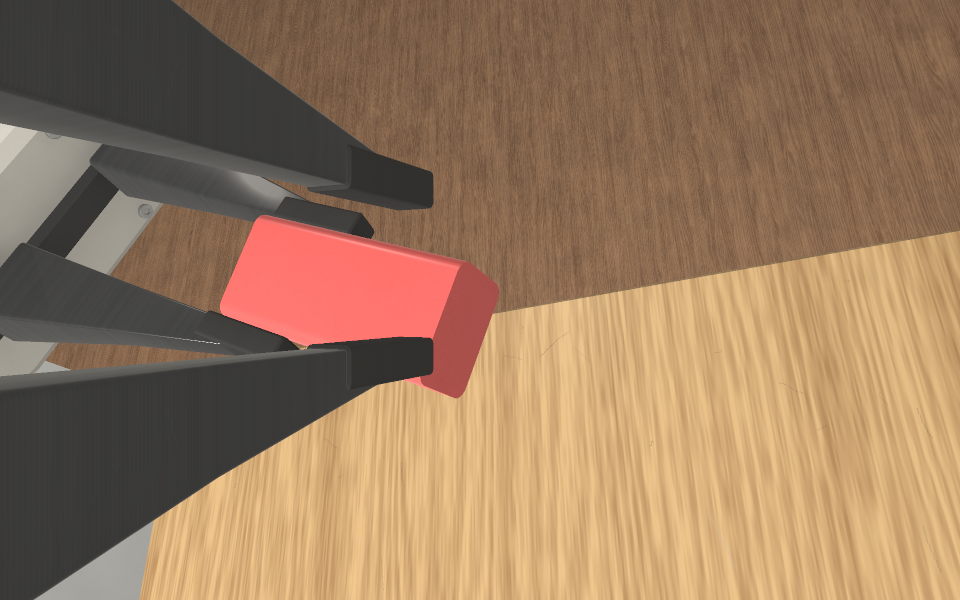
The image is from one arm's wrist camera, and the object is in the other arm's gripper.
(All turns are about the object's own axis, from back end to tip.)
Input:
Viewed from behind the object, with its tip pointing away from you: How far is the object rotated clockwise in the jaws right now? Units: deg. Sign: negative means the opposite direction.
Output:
14

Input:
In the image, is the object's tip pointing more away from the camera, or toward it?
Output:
Toward
